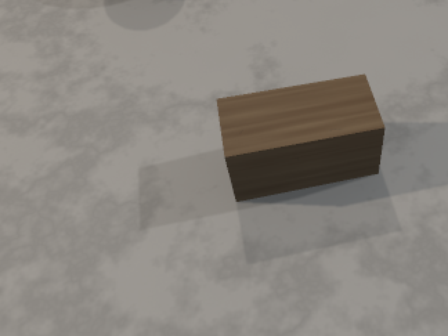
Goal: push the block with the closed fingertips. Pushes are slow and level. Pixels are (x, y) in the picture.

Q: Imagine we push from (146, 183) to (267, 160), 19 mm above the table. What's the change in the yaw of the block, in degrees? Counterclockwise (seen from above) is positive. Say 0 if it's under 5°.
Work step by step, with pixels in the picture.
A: In the picture, it goes mostly right.
The center of mass is at (300, 137). Projected to the push's height, it's at (300, 126).
The push's line passes below the center of mass.
Pushing right, below the center of mass, turns it counterclockwise.
Answer: 23
